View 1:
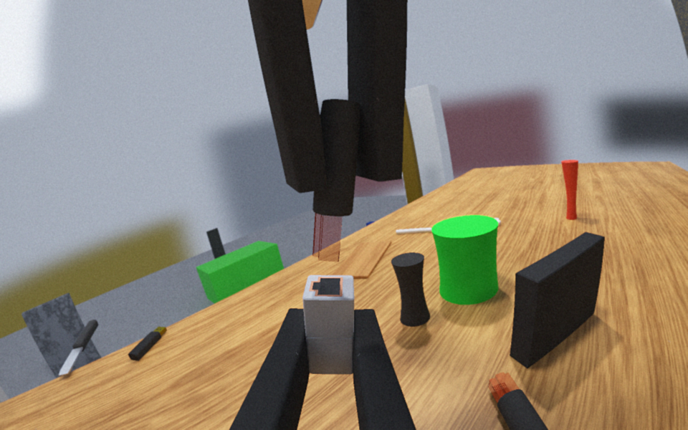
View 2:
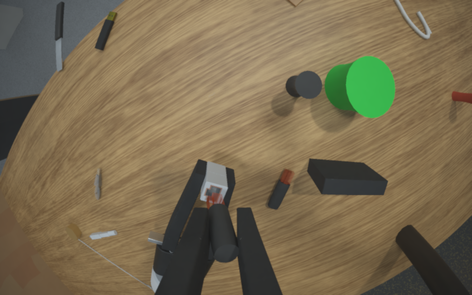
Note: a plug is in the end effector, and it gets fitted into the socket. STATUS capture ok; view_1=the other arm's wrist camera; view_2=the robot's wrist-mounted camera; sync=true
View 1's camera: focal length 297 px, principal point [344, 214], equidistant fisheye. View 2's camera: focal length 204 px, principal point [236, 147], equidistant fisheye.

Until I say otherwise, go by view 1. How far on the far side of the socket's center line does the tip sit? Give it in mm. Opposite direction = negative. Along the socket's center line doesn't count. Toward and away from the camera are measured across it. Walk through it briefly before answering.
View 1: tip at [329, 255], socket at [329, 286]
View 2: tip at [214, 200], socket at [213, 194]
Let g be the gap along the axis, d the offset away from view 1's camera, and s the offset to the right in view 1
s ≈ 0.2 mm
In view 1 it looks 10.2 mm out along the axis: 0.88 g + 0.48 d = 10.2
In view 2 it looks 4.2 mm out along the axis: 0.57 g - 0.8 d + 0.19 s = 4.2
Solving: g = 10.4 mm, d = 2.2 mm
Final answer: 2.2
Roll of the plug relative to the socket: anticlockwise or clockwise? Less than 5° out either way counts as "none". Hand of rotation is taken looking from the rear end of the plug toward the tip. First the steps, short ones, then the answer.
Across its tip, its midline runs from [316, 254] to [342, 257]
Matched to the socket, that would run from [316, 254] to [342, 256]
So it's rolled about 0°
Final answer: none
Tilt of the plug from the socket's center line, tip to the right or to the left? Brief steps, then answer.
Tip at [329, 255]
50 mm back along its center line: [341, 104]
If it were straight, that would be at [327, 102]
The difference has a component of 14.0 px to the right
At about 3.19 px/mm, that's 14.0 / 3.19 = 4.4 mm
Its rear end leans asin(4.4 / 50) = 5° that way, so its tip points to the left
Final answer: left
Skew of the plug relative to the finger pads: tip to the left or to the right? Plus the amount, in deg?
left, 10°
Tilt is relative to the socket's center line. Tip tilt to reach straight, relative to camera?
5° away from the camera.
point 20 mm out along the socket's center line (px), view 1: [328, 231]
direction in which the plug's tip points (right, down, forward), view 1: [-0.08, 0.98, 0.18]
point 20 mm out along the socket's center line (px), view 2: [213, 211]
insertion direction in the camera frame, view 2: [-0.09, -0.36, 0.93]
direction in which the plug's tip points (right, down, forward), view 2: [-0.20, -0.31, 0.93]
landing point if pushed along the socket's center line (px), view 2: [214, 191]
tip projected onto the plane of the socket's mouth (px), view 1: [330, 283]
